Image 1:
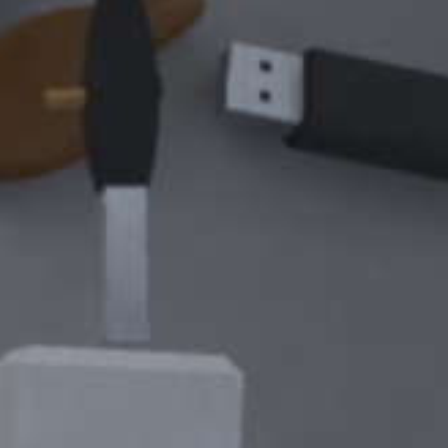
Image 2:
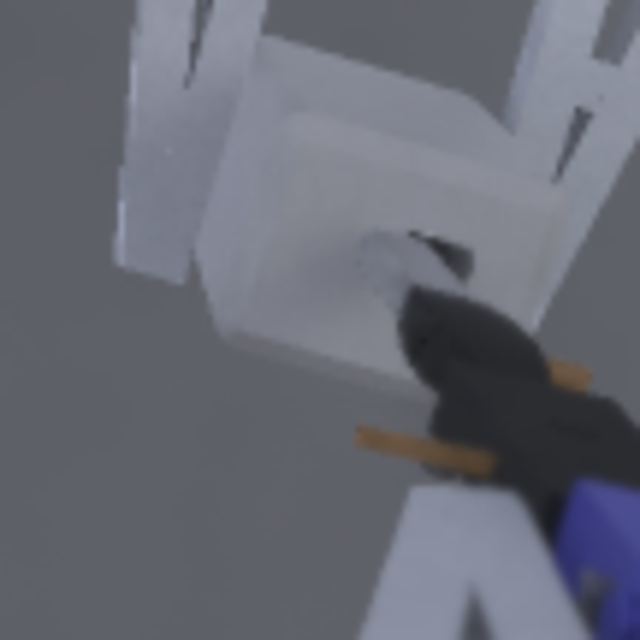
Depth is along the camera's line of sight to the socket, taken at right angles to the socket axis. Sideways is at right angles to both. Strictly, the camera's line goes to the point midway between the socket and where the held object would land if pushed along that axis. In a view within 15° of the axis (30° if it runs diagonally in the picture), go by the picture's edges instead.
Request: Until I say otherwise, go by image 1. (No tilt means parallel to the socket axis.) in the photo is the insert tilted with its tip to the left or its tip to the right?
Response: right

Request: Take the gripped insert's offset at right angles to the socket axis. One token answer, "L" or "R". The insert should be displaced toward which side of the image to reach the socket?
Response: L
